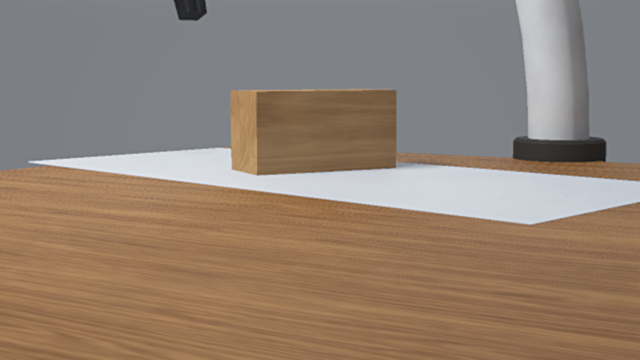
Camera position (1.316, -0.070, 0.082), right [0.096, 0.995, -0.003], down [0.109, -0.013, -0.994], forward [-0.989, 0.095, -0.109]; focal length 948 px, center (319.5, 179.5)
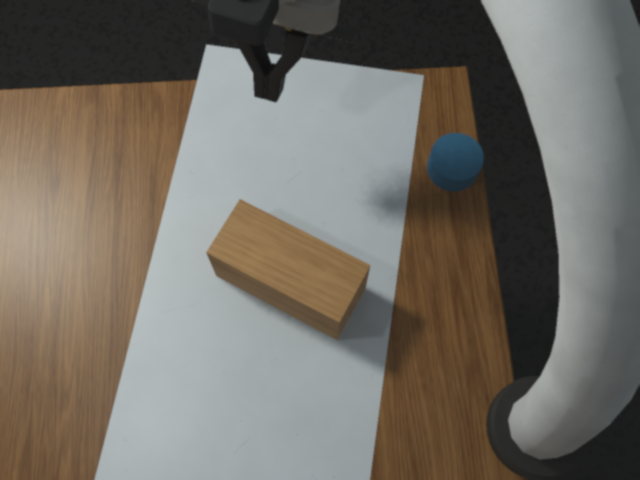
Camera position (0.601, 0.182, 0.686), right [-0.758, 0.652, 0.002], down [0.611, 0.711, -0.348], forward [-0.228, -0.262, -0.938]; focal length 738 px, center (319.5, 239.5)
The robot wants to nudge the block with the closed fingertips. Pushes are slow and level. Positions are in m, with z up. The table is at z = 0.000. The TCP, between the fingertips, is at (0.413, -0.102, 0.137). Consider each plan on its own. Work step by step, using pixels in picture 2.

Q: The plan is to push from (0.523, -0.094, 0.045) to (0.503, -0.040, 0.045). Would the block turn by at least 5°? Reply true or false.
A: Center of mass: (289, 270)
Path: (189, 217) to (242, 245)
Looking along the push, its line passes 0.002 m right of the center of mass.
That leaves almost no lever to turn it.
Answer: false

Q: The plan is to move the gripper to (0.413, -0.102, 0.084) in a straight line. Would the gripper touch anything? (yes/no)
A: Path of the gripper's tip: (268, 92) to (272, 123)
Height above the table: 0.137 m to 0.084 m
Nothing is in the way.
Answer: no
